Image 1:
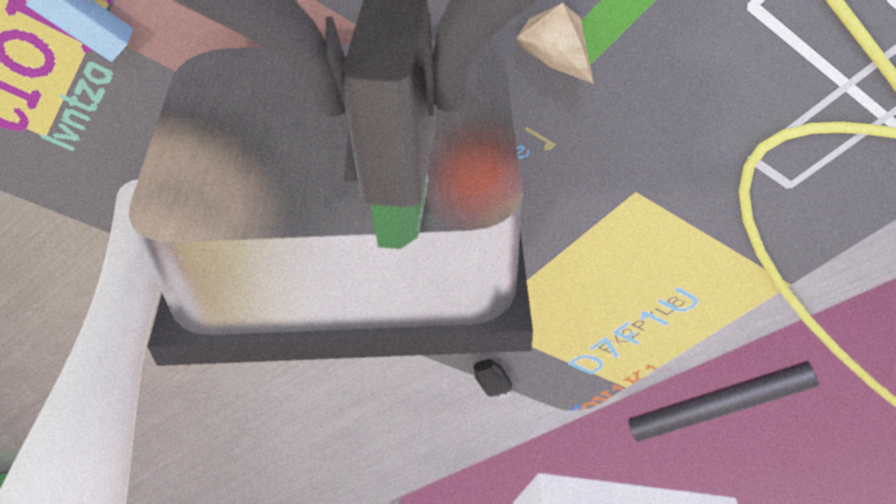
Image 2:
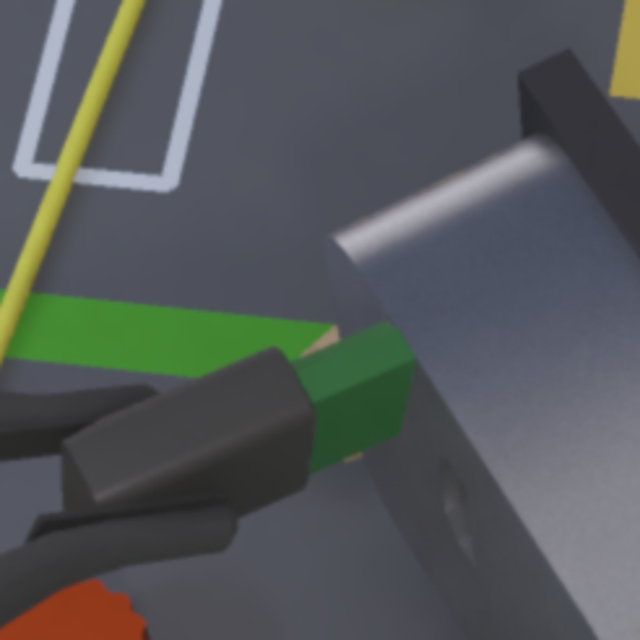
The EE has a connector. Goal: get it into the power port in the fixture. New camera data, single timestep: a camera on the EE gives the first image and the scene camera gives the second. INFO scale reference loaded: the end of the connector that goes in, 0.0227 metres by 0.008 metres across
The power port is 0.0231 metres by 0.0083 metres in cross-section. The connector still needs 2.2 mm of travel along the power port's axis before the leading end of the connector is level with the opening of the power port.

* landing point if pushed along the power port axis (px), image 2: [409, 365]
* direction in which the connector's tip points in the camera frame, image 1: [0.02, 0.59, 0.81]
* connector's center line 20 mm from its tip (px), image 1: [398, 141]
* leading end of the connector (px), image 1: [405, 207]
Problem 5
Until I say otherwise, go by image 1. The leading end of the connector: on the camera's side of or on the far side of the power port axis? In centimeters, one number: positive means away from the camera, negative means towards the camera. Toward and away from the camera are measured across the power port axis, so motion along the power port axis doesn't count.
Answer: -2.37
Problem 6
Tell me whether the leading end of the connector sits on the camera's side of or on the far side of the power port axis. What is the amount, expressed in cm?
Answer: 2.37 cm to the camera's side
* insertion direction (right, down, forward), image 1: [0.02, 0.67, 0.74]
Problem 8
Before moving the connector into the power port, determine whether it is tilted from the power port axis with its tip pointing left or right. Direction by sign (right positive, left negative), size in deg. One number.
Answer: 1
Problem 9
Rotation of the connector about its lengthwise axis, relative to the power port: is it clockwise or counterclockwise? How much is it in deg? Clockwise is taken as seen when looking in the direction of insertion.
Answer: 9° clockwise
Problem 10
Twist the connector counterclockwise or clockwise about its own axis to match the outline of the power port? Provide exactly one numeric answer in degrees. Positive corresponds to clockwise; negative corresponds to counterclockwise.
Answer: -9
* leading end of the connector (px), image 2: [395, 372]
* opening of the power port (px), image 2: [456, 506]
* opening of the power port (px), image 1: [364, 147]
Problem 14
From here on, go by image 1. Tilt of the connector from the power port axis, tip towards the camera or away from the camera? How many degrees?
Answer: 6° away
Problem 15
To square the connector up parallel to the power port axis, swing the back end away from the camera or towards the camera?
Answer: away
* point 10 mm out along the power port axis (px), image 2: [392, 538]
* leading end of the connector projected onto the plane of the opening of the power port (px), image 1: [405, 214]
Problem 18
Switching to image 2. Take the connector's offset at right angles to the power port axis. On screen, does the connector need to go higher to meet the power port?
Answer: No
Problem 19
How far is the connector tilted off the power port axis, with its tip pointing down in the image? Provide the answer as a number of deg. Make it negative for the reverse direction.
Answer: 3
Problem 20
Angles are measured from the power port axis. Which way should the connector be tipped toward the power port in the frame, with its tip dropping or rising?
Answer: rising
